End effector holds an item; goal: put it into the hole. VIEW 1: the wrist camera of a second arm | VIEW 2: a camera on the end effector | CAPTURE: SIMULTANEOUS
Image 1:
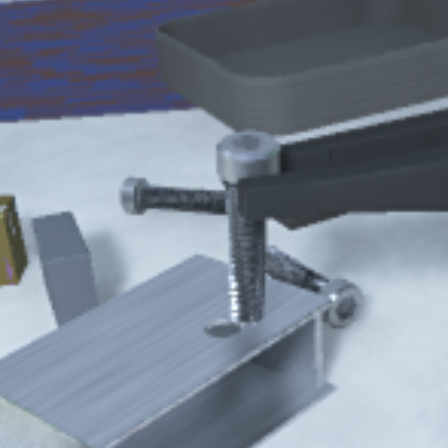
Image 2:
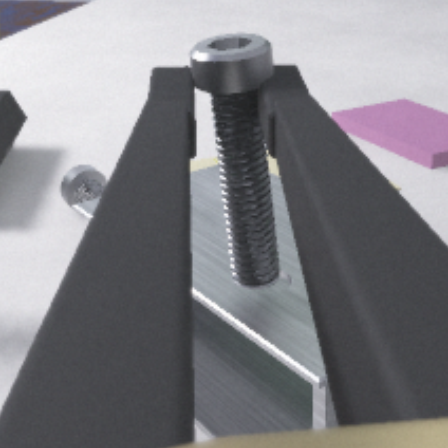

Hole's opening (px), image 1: (223, 328)
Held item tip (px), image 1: (246, 315)
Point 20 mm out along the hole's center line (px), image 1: (217, 261)
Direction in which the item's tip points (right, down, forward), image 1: [0.03, 0.76, 0.65]
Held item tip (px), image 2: (256, 276)
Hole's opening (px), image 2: (267, 279)
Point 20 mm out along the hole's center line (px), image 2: (266, 189)
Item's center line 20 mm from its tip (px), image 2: (246, 185)
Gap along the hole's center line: 4.1 mm
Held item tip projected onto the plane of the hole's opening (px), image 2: (256, 295)
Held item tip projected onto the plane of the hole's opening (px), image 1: (247, 328)

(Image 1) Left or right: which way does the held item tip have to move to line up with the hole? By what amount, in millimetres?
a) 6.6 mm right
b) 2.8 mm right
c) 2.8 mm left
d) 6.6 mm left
d

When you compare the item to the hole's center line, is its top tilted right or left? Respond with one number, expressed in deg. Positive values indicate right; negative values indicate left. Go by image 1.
4

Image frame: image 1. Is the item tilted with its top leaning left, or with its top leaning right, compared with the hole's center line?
Right

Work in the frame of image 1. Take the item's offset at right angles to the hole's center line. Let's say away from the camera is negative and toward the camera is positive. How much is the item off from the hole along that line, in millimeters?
+1.7 mm

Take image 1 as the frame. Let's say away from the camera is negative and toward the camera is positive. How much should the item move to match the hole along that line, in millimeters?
-1.7 mm

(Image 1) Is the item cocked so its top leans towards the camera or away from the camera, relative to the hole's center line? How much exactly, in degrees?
5° towards

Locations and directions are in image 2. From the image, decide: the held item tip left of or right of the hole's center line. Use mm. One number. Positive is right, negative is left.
-2.2

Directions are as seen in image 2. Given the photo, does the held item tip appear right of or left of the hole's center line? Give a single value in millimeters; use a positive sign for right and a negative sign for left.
-2.2
